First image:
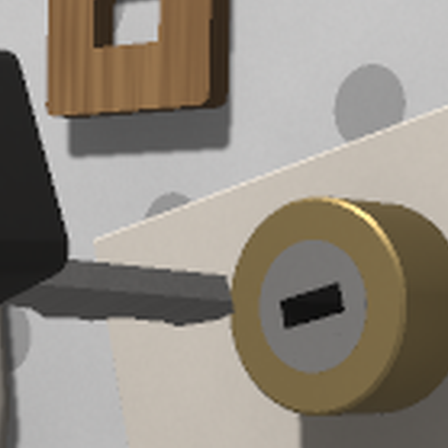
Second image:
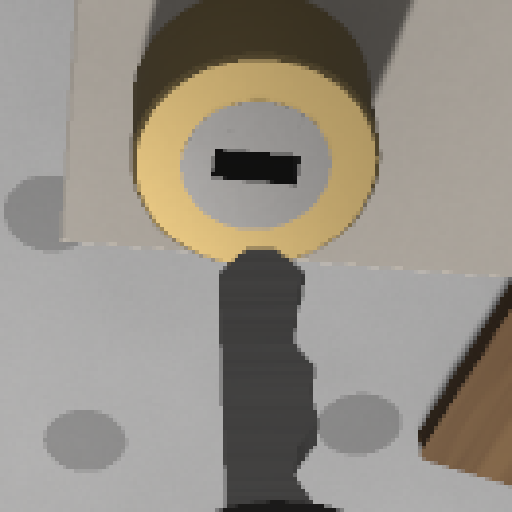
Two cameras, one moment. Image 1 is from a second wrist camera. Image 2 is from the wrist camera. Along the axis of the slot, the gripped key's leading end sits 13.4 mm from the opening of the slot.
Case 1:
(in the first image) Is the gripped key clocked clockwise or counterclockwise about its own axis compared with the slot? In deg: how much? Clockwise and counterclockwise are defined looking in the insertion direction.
6 degrees counterclockwise
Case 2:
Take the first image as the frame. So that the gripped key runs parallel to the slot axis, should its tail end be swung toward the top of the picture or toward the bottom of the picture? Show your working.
Tip at (223,303)
20 mm back along its center line: (65,289)
If it were straight, that would be at (68,299)
The difference has a component of 9.4 px toward the top of the picture
At about 11.98 px/mm, that's 9.4 / 11.98 = 0.8 mm
Its tail end leans asin(0.8 / 20) = 2° that way, so its tip points toward the bottom of the picture
Answer: Down
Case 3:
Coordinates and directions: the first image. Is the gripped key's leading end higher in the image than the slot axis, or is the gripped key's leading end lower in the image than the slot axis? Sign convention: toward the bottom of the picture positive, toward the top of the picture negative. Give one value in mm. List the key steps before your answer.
Tip at (223,303), slot at (311,306)
Gap along the axis ≈ 13.4 mm
Pushed straight in, it lands at (312,305)
Its miss has a component of 0.2 px toward the top of the picture
Scale that way ≈ 10.29 px/mm
Offset = 0.2 / 10.29 = 0.0 mm
Answer: 0.0
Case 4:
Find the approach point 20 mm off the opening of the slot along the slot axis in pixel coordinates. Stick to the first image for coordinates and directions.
(174,302)
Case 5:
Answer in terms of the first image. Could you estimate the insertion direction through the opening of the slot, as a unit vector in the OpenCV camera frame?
[0.67, 0.03, 0.74]
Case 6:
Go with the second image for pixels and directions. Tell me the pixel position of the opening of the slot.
(256,166)
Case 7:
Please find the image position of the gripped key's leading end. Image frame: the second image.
(260,259)
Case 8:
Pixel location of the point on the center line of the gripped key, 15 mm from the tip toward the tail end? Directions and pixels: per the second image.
(268,386)
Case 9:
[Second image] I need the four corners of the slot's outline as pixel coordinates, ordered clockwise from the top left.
(214,148), (301,155), (296,184), (211,177)
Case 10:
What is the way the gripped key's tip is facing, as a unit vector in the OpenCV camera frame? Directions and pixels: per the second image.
[-0.02, -0.72, 0.69]
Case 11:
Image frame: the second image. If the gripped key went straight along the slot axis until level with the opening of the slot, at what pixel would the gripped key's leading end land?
(255,166)
